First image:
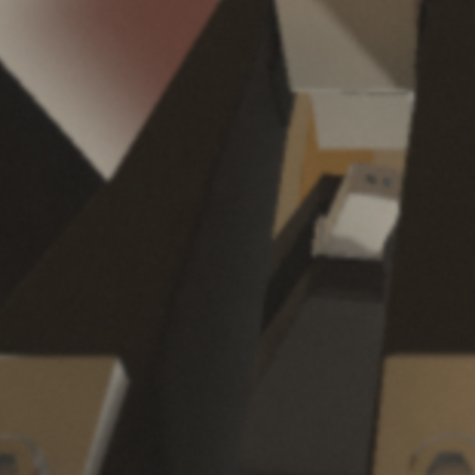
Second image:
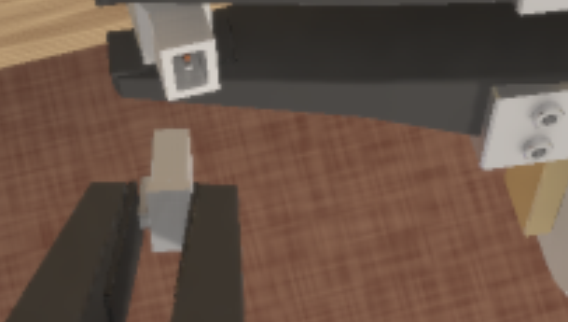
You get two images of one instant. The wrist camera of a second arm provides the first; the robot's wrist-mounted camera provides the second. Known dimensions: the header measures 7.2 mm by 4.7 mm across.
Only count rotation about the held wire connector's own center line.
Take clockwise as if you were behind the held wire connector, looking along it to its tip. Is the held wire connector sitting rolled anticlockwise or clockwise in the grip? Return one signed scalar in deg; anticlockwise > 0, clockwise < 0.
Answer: 1

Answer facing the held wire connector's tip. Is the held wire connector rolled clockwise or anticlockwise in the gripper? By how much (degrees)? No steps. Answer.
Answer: 1° clockwise
